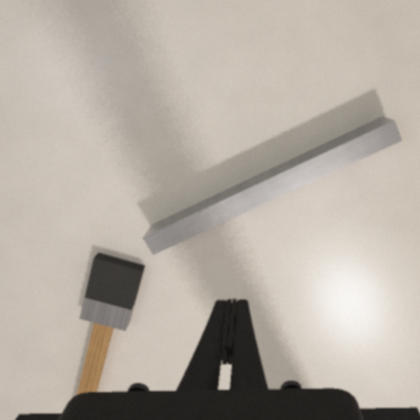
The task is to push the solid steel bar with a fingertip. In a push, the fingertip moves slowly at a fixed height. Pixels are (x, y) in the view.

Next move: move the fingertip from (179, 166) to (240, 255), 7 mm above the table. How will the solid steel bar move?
It slides, and turns counterclockwise by about 30° (seen from above).

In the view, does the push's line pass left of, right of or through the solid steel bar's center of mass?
Left of it

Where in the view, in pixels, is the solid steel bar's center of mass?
(267, 185)

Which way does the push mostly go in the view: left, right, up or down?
down
